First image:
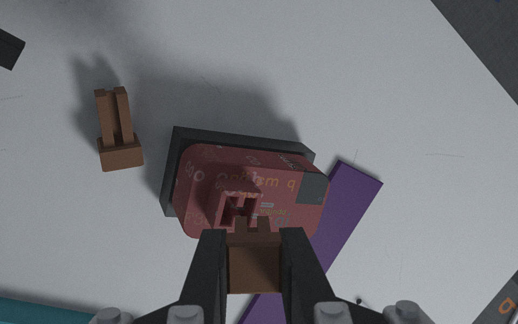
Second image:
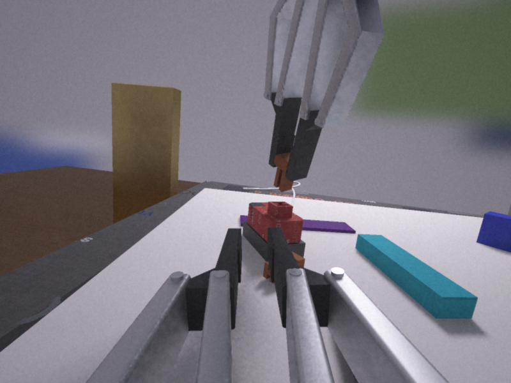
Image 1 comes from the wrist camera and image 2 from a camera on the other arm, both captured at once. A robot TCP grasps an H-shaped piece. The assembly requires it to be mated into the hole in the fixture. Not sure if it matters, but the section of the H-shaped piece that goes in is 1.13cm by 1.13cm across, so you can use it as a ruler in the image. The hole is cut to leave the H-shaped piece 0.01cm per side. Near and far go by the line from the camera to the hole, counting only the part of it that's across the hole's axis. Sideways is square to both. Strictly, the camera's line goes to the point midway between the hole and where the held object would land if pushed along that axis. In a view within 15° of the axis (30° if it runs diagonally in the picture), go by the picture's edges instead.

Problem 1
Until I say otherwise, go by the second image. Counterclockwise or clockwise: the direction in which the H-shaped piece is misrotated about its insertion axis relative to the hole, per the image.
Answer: counterclockwise
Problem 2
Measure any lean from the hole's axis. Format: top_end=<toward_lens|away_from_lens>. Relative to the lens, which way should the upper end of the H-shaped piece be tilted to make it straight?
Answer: top_end=away_from_lens
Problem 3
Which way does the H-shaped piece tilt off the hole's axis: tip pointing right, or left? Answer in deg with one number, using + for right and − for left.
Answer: -5
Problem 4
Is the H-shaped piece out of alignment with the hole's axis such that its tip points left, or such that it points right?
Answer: left
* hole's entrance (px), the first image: (238, 211)
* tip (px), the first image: (251, 231)
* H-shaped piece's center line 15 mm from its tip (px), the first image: (253, 249)
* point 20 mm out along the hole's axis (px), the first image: (257, 239)
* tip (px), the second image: (282, 187)
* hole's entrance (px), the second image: (280, 203)
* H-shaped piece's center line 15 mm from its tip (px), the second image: (285, 172)
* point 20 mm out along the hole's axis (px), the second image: (283, 181)
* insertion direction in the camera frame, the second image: [-0.10, 0.97, 0.21]
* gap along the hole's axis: 14.7 mm
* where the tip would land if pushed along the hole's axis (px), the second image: (280, 203)
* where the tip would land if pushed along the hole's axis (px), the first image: (238, 211)
